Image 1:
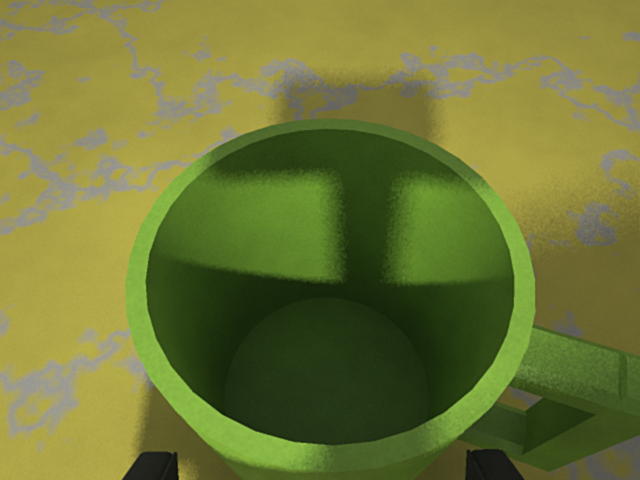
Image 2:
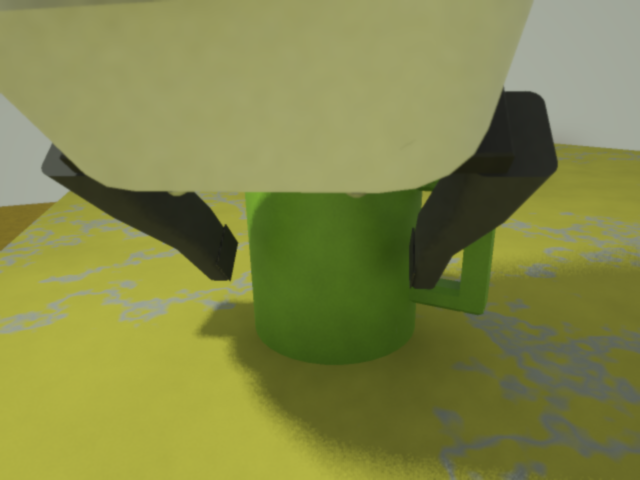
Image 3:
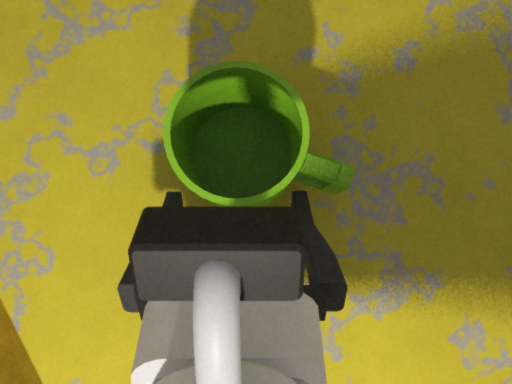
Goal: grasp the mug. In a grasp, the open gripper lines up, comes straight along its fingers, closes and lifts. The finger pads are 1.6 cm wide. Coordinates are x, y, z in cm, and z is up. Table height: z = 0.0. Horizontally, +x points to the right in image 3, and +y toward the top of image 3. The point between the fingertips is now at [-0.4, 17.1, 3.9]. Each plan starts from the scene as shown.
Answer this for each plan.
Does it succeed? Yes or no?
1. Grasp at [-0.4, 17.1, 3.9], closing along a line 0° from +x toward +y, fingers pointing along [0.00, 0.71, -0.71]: No
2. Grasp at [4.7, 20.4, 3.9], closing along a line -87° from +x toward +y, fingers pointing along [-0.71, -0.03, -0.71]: Yes
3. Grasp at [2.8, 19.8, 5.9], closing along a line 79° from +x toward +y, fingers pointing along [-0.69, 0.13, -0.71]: Yes
